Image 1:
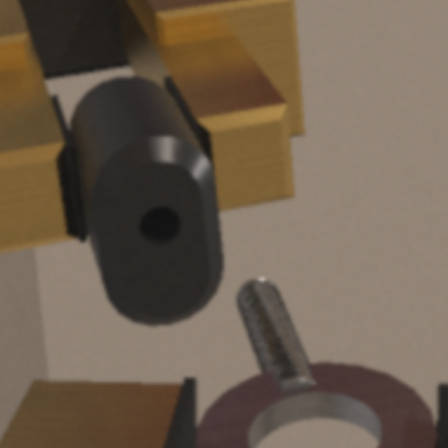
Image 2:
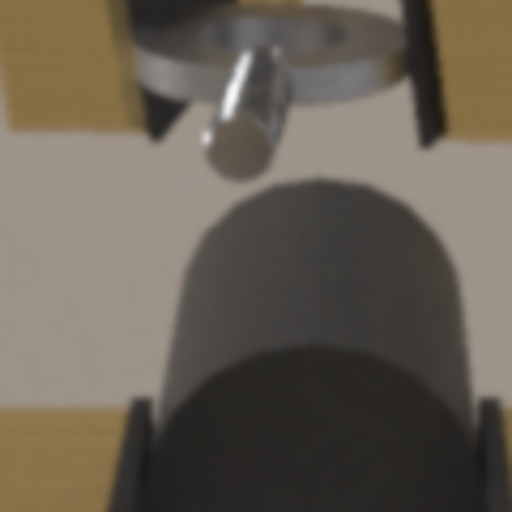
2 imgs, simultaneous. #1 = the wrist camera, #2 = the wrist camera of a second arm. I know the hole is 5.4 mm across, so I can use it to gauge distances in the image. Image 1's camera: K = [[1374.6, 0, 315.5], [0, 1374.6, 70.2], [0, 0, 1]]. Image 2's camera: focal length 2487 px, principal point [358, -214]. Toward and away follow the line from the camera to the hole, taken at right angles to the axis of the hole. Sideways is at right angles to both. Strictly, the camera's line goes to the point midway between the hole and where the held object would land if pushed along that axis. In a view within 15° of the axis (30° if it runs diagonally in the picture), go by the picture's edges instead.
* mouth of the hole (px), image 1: [160, 225]
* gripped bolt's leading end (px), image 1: [257, 296]
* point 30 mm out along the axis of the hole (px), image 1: [210, 342]
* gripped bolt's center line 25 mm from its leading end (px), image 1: [310, 431]
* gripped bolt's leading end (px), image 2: [239, 149]
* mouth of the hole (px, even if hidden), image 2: [323, 352]
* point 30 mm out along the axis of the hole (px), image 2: [329, 181]
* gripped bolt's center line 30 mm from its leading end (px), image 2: [275, 44]
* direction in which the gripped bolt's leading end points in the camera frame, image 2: [-0.05, 0.14, -0.99]
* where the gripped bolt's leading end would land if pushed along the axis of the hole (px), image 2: [217, 301]
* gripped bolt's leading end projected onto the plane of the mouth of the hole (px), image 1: [204, 195]
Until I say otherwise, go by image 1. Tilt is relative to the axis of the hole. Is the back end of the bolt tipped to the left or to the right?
left
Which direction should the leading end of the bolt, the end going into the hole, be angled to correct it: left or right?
left
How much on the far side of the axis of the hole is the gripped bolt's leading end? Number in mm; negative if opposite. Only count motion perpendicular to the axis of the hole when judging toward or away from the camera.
-1.2
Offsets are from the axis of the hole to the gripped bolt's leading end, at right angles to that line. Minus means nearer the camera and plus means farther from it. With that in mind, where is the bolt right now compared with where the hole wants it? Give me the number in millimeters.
-1.2 mm
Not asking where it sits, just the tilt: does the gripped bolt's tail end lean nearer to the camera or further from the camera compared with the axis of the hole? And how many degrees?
further, 1°
